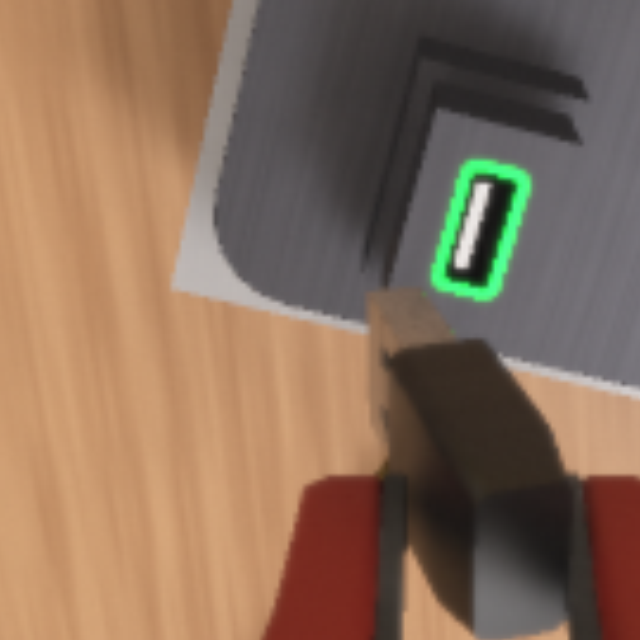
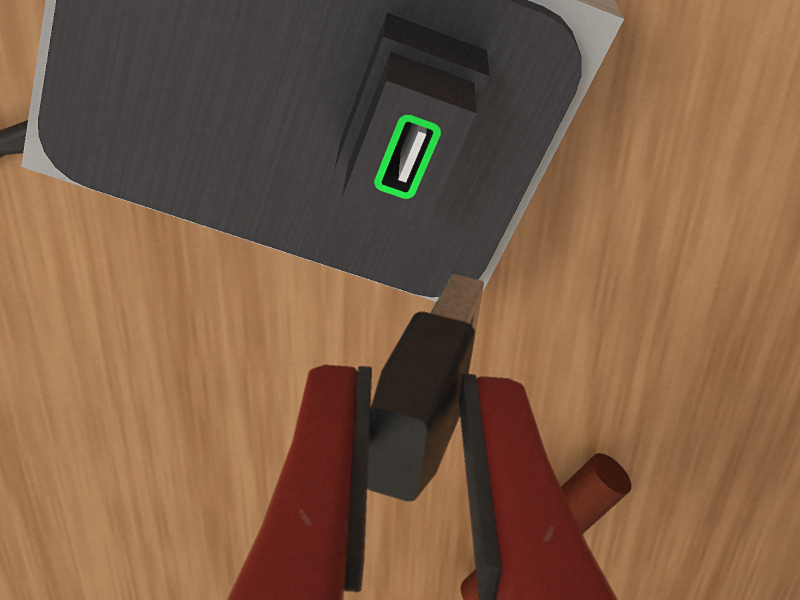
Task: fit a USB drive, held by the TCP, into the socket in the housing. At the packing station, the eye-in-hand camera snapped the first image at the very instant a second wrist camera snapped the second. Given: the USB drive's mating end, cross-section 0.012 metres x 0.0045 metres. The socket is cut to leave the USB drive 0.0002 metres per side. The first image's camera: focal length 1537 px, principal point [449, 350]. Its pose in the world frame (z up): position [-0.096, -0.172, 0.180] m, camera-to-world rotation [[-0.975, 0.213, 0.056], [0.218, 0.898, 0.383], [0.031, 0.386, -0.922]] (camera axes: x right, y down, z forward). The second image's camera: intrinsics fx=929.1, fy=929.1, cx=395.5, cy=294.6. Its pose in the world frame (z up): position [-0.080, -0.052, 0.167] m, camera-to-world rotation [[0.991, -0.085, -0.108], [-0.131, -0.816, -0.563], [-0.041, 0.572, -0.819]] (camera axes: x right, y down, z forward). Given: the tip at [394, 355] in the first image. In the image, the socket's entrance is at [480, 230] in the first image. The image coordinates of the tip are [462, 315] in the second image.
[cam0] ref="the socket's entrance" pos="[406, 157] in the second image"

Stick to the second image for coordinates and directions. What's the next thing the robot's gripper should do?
Tilt the USB drive's rear end 15° to the right and 5° further from the camera, pivoting on its tip. Turn it 15° clockwise, as seen from its rear end. Move the USB drive 0.0086 m to the left and 0.0034 m nearer to the camera. Then push it straight in.
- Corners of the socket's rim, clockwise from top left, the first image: [473, 169], [519, 180], [487, 290], [441, 279]
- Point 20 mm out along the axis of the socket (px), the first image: [491, 297]
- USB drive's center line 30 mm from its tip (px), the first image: [519, 558]
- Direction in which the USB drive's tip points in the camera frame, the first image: [-0.29, -0.43, 0.85]
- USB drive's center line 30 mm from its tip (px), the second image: [395, 452]
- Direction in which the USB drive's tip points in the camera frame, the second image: [0.30, -0.47, 0.83]
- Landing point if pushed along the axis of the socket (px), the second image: [457, 176]
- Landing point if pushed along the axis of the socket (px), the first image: [395, 208]

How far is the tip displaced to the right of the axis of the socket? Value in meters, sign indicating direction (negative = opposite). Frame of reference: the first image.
-0.0087

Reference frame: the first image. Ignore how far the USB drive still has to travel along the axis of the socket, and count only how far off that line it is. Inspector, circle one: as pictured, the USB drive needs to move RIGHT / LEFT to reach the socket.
Right
